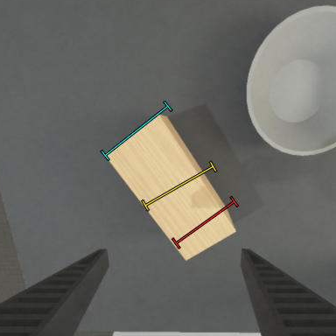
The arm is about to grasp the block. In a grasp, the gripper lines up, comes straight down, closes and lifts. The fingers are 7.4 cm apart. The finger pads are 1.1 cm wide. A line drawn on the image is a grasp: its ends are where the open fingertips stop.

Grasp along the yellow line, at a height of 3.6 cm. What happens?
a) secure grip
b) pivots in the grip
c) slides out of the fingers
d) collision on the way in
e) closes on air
a
